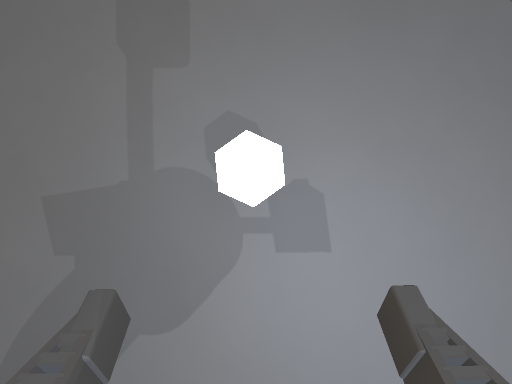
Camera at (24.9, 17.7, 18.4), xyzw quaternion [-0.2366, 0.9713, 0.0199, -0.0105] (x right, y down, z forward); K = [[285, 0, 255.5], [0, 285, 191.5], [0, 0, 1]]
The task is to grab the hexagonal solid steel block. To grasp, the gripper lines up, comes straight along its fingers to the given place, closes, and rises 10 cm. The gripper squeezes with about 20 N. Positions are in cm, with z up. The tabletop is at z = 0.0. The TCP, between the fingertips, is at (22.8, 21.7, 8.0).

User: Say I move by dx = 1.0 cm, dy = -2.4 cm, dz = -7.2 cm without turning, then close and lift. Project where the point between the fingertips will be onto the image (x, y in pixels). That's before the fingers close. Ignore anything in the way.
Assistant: (256, 212)

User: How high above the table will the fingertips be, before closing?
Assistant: 0.8 cm

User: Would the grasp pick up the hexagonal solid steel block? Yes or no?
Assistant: No

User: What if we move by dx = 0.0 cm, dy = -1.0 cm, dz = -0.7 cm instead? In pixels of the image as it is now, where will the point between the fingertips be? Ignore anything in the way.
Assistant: (265, 273)

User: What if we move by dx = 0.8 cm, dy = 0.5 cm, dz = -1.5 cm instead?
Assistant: (232, 289)
